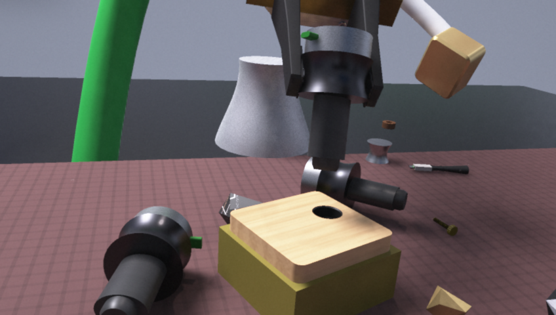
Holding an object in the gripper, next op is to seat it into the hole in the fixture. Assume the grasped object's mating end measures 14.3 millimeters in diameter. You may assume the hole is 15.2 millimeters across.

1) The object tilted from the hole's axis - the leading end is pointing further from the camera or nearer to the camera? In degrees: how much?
nearer, 19°
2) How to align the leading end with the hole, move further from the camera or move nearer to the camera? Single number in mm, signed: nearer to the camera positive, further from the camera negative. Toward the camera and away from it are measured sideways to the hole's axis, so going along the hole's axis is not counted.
-0.9
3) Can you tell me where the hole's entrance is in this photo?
(327, 212)
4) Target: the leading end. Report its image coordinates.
(324, 170)
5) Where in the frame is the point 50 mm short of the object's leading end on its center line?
(335, 74)
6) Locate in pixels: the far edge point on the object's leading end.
(325, 170)
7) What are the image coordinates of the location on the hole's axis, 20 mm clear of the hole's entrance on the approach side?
(331, 177)
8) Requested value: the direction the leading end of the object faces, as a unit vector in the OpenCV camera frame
[-0.11, 0.99, 0.00]
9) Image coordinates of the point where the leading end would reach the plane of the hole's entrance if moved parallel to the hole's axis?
(320, 211)
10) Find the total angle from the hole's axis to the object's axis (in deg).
19°
